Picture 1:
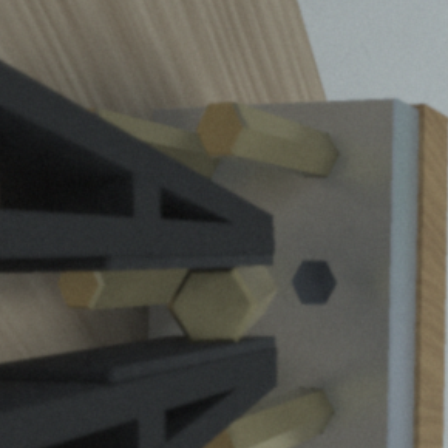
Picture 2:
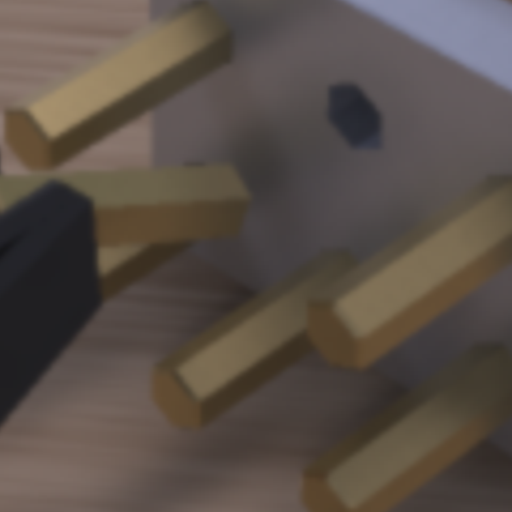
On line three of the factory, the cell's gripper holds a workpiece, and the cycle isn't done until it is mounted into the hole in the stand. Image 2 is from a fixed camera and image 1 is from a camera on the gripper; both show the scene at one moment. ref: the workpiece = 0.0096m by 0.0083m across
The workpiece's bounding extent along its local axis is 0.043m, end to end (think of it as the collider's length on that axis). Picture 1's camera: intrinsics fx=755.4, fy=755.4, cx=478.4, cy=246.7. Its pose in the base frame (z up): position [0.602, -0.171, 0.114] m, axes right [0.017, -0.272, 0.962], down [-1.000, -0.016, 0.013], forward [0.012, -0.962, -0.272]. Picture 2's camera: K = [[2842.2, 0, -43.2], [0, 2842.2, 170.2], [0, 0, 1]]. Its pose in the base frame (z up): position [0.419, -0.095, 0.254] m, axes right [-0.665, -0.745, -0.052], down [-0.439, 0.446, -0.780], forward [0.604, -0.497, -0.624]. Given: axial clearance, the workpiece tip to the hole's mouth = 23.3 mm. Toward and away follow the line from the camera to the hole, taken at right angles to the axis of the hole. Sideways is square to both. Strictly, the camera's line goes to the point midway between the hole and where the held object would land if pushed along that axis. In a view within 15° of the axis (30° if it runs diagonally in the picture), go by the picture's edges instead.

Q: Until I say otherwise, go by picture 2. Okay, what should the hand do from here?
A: Tilt the workpiece's back end 18° toward the bottom of the picture and 22° away from the viewer, pivoting on its leading end. Twist it 2° clockwise, as seen from its back end. Shift the workpiece 1 mm away from the viewer. Then slide it straight in.
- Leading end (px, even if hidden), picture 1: (248, 288)
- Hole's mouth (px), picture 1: (313, 282)
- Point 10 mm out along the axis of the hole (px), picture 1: (287, 284)
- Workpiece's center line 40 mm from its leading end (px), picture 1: (215, 304)
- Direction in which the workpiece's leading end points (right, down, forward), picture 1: [-0.21, 0.01, 0.98]
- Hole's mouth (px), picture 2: (354, 116)
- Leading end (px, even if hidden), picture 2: (221, 201)
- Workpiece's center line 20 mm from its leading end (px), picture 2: (110, 208)
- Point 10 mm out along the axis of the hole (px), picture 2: (297, 153)
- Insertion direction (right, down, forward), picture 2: [0.74, -0.45, 0.50]
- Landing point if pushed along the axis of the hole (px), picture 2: (357, 114)
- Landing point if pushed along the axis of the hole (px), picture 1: (316, 284)
